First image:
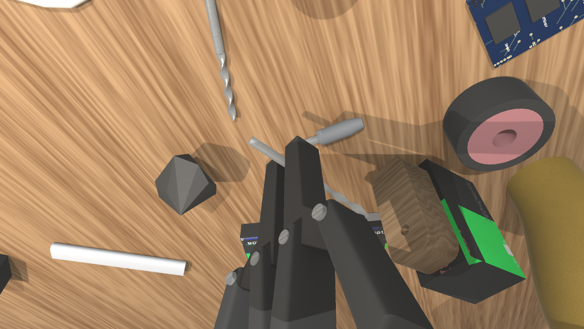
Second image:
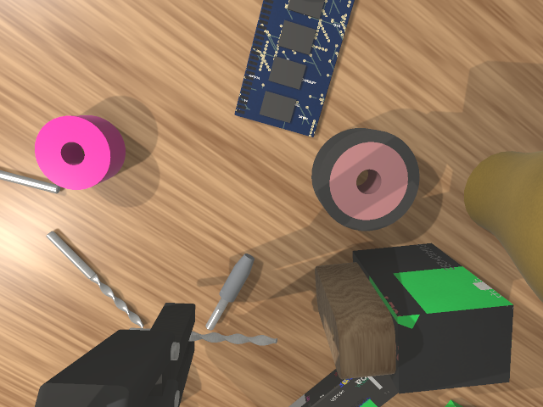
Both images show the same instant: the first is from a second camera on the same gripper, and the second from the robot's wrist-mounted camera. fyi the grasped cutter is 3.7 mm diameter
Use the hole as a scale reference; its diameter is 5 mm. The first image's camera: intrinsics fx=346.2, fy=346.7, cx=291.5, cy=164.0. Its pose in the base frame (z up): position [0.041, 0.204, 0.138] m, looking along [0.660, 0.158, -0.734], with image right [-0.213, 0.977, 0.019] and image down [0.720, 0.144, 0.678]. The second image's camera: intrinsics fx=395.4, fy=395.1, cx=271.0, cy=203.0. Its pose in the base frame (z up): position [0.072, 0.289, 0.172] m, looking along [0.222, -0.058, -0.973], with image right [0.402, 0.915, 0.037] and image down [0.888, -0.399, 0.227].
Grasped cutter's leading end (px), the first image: [367, 215]
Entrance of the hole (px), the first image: [404, 229]
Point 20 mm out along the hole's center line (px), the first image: [370, 216]
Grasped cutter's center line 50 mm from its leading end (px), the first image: [269, 152]
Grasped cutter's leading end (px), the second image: [276, 341]
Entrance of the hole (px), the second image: [332, 334]
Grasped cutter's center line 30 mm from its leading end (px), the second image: [199, 336]
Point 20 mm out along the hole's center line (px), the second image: [277, 339]
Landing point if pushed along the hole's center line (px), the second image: [332, 335]
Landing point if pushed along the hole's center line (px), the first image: [402, 229]
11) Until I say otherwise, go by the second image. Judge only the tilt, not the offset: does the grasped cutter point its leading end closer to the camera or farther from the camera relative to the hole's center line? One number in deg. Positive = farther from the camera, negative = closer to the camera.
-11
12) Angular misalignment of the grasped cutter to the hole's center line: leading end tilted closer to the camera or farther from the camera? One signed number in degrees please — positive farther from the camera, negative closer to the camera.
-11
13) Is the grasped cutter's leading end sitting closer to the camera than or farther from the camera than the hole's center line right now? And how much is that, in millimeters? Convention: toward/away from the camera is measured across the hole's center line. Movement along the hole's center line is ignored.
Farther, 1.6 mm
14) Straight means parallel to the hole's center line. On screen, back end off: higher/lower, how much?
Higher, 8°
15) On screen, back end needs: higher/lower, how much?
Lower, 8°
